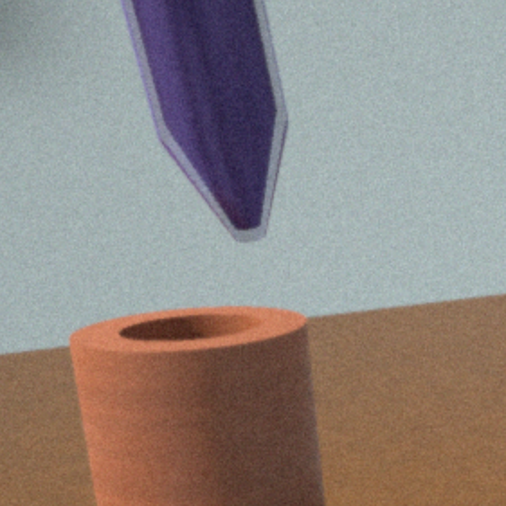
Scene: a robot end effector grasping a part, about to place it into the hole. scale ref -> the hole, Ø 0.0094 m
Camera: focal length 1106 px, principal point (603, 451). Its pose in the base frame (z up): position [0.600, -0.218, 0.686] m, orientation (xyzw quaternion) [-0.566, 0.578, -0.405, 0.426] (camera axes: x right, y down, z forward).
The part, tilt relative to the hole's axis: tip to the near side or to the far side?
Far side
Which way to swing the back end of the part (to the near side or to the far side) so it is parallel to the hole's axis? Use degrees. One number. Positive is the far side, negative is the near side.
+13
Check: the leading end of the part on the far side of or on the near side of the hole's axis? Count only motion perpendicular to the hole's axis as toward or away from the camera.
Near side
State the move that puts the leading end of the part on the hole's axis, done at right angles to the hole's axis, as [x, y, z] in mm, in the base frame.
[0.6, 5.0, 0.1]
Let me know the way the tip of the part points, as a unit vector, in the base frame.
[0.26, -0.02, -0.97]
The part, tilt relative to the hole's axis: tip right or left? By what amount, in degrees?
Right, 7°
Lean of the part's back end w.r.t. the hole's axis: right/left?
Left
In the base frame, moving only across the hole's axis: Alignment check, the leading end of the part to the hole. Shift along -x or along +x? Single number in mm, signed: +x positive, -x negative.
+0.6
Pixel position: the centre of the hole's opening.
(191, 327)
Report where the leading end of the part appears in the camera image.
(250, 237)
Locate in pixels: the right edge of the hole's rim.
(261, 321)
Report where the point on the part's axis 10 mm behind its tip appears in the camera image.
(214, 85)
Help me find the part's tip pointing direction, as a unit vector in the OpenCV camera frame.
[0.05, 0.84, 0.54]
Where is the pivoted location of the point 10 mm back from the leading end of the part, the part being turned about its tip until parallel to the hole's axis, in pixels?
(232, 80)
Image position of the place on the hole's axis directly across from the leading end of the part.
(179, 237)
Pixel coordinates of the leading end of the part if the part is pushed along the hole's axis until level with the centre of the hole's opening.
(260, 327)
